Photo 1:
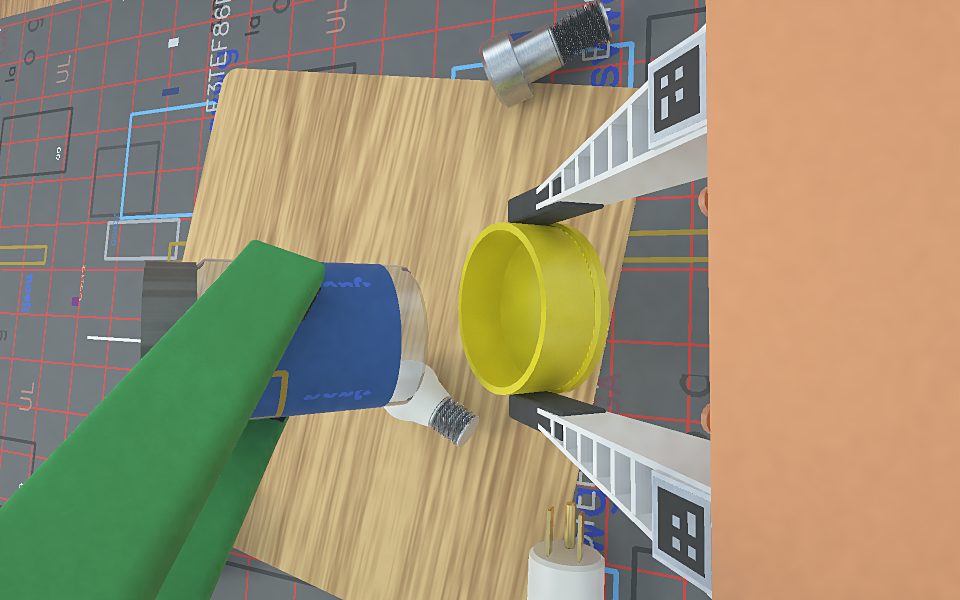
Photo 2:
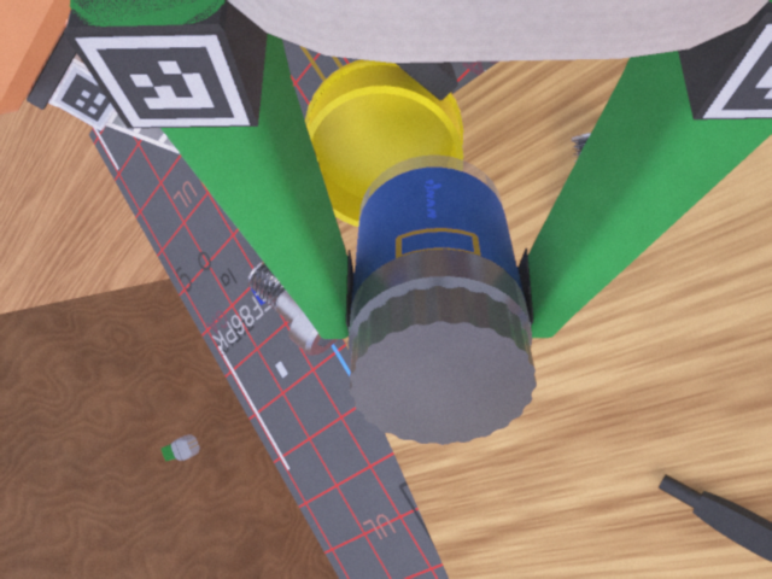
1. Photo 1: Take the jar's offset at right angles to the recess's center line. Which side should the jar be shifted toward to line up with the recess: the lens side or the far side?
the lens side
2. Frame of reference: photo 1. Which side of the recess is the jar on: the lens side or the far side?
the far side
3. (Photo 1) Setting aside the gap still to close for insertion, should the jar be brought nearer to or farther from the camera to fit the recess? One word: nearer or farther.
nearer
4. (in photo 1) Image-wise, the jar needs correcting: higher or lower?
Higher
